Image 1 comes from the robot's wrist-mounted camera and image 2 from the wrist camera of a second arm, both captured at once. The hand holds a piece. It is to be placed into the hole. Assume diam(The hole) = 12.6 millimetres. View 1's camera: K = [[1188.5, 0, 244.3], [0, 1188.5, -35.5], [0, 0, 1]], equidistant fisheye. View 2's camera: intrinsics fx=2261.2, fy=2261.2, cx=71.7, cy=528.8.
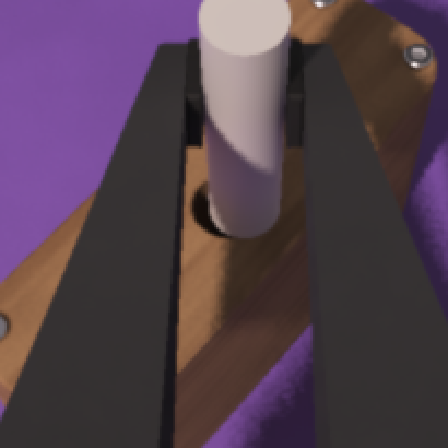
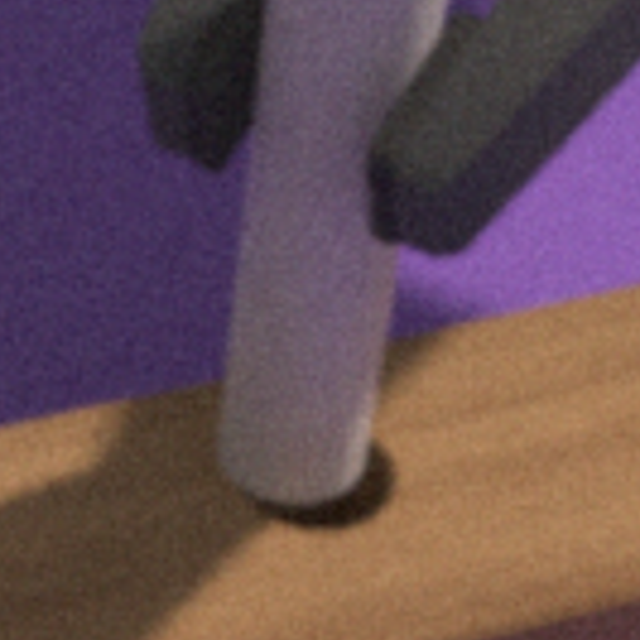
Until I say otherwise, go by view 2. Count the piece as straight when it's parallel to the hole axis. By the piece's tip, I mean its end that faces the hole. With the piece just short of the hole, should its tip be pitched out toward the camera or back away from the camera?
Back away from the camera
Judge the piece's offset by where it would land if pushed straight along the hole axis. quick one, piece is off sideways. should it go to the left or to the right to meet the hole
to the right
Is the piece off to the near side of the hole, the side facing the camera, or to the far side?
far
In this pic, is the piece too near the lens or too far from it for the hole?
Too far
